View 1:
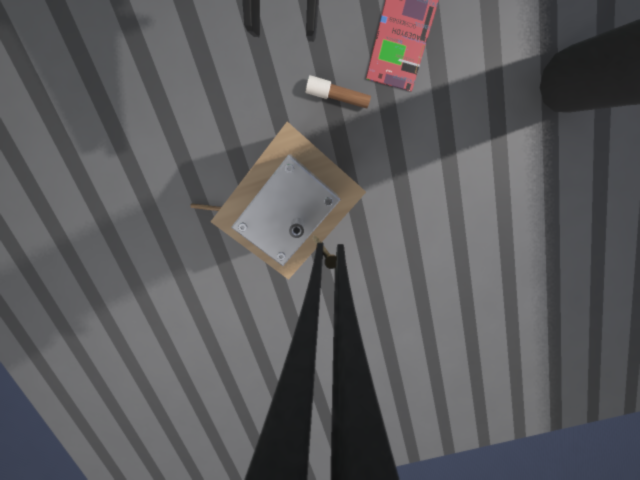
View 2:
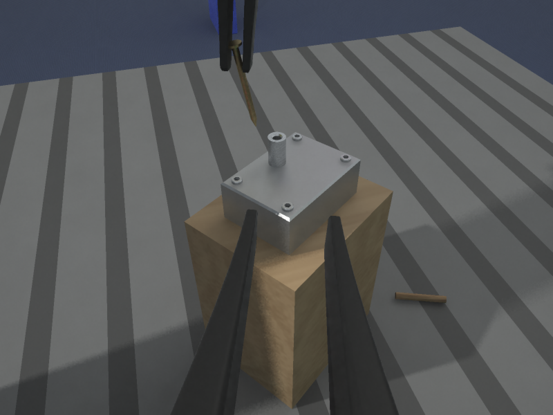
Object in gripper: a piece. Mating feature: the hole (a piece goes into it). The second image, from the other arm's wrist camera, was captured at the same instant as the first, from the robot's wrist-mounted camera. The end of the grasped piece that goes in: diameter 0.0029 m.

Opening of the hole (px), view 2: [276, 136]
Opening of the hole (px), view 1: [296, 230]

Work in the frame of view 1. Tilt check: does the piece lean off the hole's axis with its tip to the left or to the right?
Left

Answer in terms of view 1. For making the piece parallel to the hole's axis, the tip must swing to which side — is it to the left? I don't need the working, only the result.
No
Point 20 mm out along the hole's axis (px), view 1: [294, 241]
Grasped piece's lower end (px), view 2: [255, 126]
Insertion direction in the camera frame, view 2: [0.01, 0.75, 0.66]
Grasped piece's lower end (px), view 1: [313, 235]
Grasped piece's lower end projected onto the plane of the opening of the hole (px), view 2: [256, 135]
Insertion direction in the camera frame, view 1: [-0.03, -0.30, 0.95]
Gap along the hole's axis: 5.1 mm
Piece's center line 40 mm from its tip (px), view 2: [234, 43]
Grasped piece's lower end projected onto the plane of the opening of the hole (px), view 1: [313, 233]
